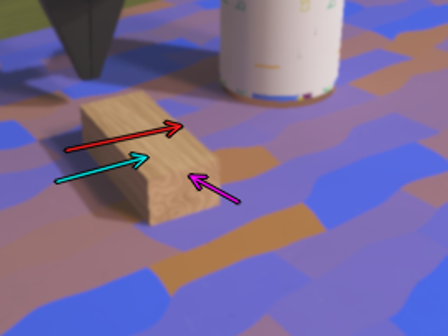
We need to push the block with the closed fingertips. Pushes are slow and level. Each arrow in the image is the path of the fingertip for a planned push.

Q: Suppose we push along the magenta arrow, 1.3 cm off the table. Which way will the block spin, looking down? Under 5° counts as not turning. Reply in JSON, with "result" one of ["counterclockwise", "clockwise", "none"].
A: {"result": "none"}
